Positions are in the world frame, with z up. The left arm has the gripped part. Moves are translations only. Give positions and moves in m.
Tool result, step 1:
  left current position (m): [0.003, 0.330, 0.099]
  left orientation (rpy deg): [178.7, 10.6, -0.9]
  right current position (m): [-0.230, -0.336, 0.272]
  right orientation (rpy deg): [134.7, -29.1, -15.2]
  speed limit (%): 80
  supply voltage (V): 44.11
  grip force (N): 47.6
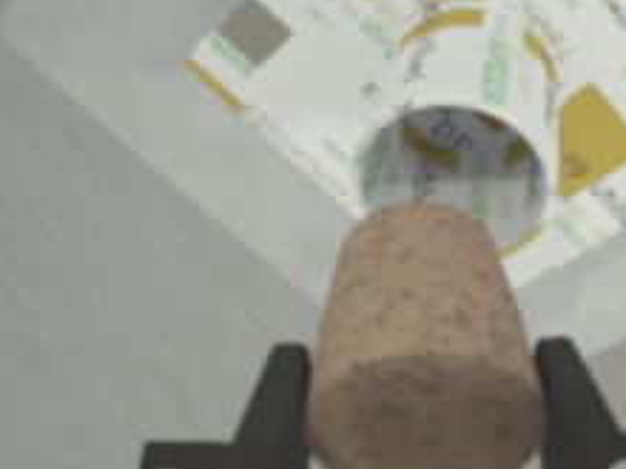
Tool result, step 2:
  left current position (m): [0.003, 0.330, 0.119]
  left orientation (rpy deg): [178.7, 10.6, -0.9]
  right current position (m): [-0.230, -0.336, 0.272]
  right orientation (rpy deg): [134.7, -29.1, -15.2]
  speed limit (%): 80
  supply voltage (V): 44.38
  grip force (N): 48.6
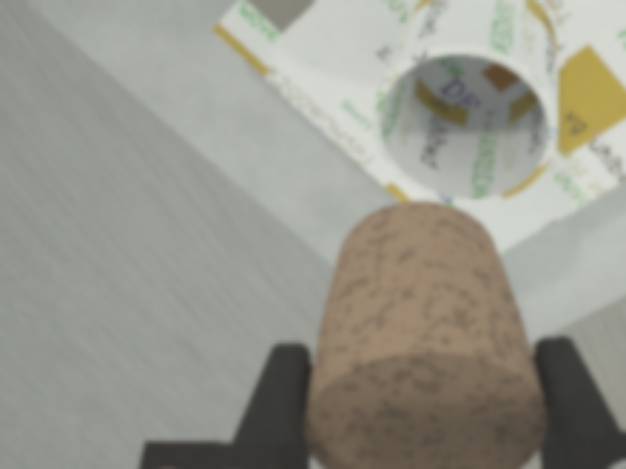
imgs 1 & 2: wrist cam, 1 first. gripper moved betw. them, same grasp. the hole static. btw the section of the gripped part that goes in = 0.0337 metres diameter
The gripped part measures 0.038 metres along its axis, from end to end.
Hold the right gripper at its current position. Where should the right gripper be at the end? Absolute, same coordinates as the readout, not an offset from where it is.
[-0.230, -0.336, 0.272]

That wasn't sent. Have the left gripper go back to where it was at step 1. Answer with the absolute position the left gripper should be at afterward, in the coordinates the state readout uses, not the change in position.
[0.003, 0.330, 0.099]
